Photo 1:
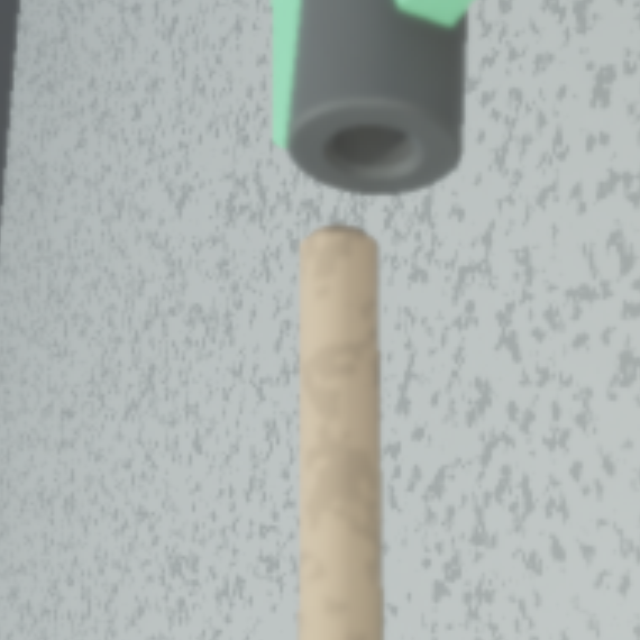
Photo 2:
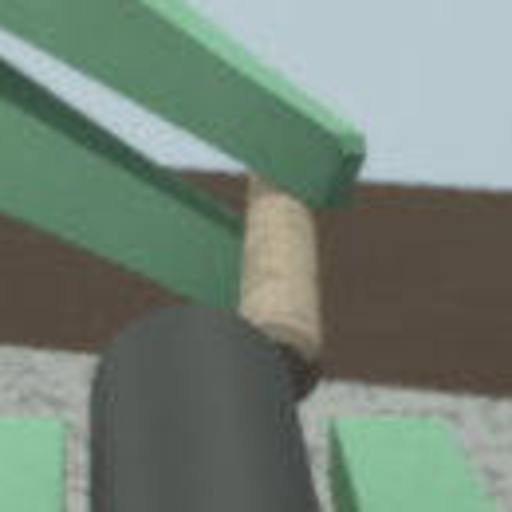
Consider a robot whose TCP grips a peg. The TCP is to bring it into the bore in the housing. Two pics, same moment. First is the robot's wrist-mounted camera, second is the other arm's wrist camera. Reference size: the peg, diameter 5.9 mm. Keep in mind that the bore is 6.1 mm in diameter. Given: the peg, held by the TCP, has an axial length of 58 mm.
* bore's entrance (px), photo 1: (372, 152)
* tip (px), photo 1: (339, 233)
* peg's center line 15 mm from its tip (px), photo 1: (340, 427)
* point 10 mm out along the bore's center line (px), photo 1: (364, 272)
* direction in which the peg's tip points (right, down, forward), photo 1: [0.02, -0.95, 0.32]
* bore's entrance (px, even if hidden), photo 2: (190, 394)
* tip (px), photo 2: (278, 370)
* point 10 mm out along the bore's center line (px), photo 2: (182, 322)
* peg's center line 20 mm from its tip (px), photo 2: (279, 278)
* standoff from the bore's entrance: 4 mm
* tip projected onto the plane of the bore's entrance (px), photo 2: (284, 400)
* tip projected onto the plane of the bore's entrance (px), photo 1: (342, 190)
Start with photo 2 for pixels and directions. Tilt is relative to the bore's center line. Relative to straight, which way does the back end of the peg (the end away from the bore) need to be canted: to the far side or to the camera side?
Camera side
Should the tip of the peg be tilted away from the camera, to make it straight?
Yes
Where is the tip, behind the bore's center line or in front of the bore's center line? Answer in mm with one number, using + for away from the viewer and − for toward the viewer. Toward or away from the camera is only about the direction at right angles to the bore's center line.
1
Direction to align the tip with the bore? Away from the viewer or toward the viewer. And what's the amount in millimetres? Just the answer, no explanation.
toward, 1 mm
